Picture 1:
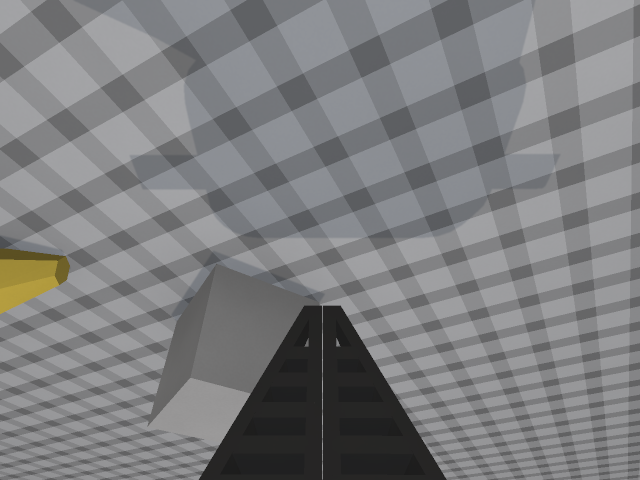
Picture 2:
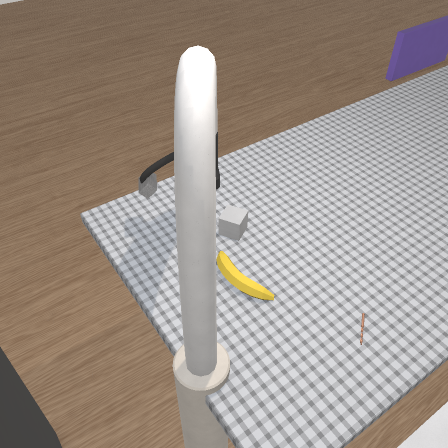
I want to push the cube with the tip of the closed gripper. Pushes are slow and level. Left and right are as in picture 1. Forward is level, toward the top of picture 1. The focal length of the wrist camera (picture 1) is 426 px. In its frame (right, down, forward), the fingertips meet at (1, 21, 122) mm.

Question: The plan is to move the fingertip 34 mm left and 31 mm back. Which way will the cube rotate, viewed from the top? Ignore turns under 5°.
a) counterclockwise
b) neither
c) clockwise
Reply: a
